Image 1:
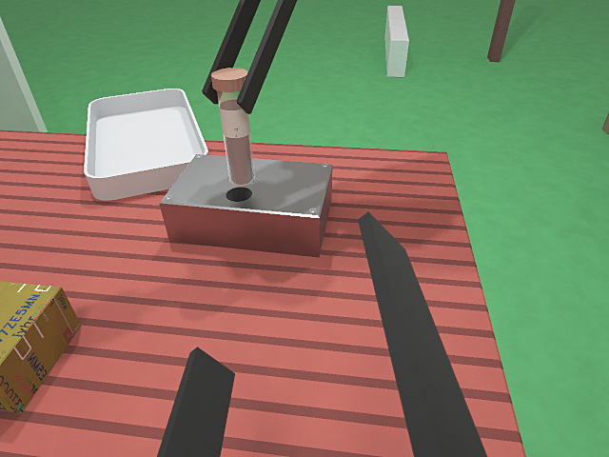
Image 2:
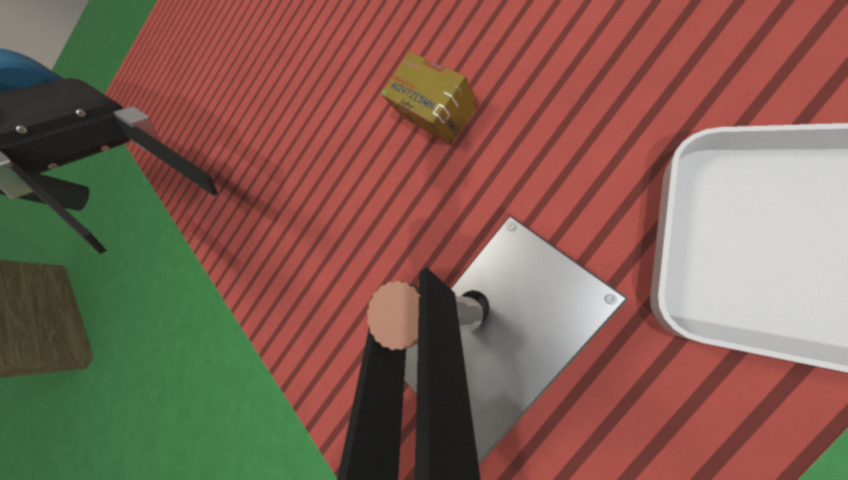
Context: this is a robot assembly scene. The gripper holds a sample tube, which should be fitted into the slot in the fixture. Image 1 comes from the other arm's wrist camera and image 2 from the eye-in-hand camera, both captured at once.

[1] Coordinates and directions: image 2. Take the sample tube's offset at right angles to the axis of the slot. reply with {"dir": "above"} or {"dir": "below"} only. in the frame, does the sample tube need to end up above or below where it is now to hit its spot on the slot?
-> {"dir": "above"}
